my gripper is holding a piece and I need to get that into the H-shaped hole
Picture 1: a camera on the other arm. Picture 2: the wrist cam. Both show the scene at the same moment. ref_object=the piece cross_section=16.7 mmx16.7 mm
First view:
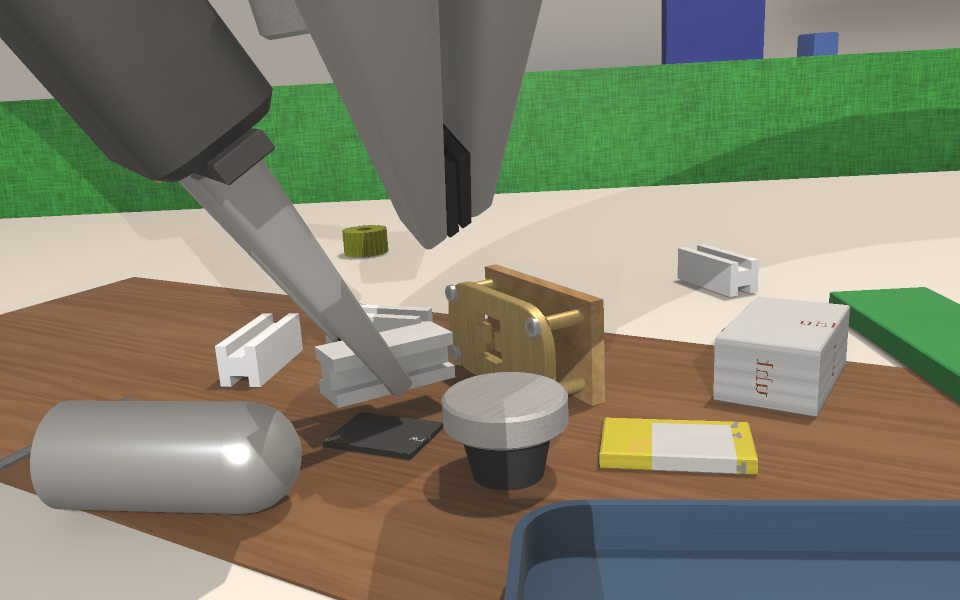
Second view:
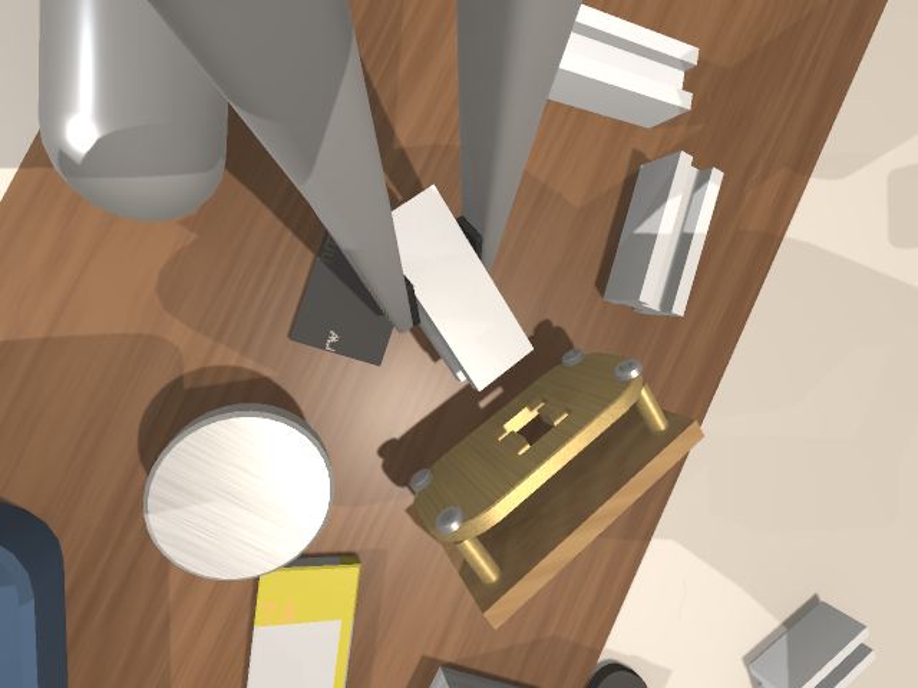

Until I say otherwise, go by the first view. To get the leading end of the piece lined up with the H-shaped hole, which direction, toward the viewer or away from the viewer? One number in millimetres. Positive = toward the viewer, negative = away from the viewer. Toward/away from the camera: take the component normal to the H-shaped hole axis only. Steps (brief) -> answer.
The first view: tip at (442, 348), H-shaped hole at (488, 338)
The second view: tip at (493, 364), H-shaped hole at (530, 423)
Let g be the gap along the axis, d the offset away from the first view's camera, and s the offset downward in the first view
s ≈ -0.1 mm
In the first view it looks 16.9 mm out along the axis: 0.88 g + 0.48 d = 16.9
In the second view it looks 0.0 mm across the axis (right is positive): 0.81 d - 0.59 s = 0.0
Solving: g = 19.2 mm, d = -0.1 mm
=> -0.1

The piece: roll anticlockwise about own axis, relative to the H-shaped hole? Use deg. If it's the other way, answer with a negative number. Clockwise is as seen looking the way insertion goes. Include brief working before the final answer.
Across its tip, its midline runs from (440, 326) to (444, 370)
Matched to the H-shaped hole, that would run from (440, 326) to (444, 370)
So it's rolled about 0°
=> 0
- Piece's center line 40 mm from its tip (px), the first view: (336, 374)
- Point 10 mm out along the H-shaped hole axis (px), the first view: (464, 343)
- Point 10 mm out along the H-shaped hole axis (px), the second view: (511, 393)
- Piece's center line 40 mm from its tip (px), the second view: (403, 225)
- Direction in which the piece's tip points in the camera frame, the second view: [0.53, 0.80, 0.27]
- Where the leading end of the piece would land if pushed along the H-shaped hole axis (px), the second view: (530, 423)
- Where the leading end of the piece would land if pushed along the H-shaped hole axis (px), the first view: (488, 337)

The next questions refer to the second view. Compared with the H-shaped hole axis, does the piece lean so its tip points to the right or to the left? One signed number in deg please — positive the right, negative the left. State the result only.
0
